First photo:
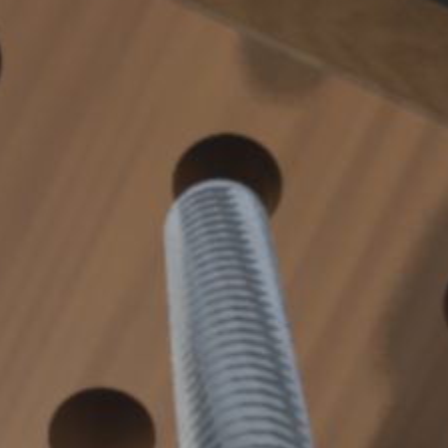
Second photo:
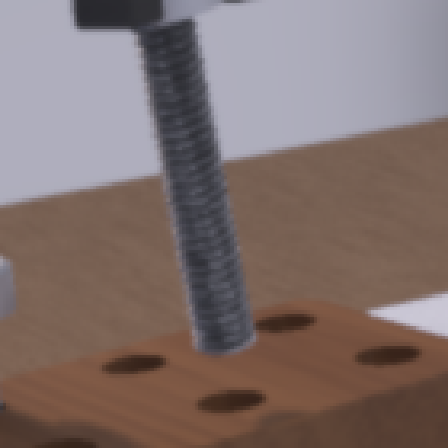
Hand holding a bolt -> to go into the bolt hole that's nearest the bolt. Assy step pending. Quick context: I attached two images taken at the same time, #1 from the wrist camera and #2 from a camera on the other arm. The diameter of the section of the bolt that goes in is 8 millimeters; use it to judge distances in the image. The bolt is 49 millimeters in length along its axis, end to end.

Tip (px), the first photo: [216, 226]
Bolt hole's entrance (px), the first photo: [227, 185]
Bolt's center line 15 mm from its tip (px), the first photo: [229, 323]
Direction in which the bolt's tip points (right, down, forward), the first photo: [-0.17, -0.21, 0.96]
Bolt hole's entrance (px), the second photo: [231, 401]
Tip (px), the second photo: [226, 344]
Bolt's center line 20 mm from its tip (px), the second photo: [196, 193]
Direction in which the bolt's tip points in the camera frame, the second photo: [0.18, 0.87, 0.45]
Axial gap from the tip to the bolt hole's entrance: 7.4 mm
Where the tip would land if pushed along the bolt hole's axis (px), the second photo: [232, 400]
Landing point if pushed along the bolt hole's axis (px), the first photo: [223, 186]
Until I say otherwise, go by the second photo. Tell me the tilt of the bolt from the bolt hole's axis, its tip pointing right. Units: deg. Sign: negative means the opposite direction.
4.5
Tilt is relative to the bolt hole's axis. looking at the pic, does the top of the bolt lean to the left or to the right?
left
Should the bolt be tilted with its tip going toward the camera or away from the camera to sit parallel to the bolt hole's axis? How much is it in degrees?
5.8° toward
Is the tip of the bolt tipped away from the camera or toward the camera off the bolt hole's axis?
Away
